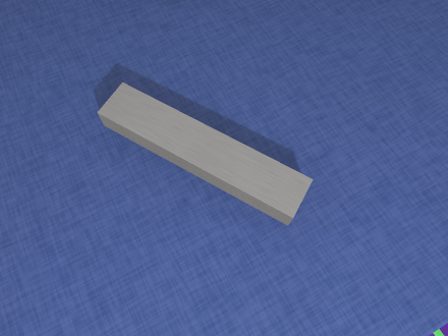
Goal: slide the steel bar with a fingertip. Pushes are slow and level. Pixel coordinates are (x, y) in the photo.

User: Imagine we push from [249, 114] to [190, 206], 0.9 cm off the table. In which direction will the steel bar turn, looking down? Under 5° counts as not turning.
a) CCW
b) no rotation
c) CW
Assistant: c

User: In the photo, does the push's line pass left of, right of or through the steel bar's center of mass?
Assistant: Right of it

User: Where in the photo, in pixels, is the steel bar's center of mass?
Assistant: [201, 150]

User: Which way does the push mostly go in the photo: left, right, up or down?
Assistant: down
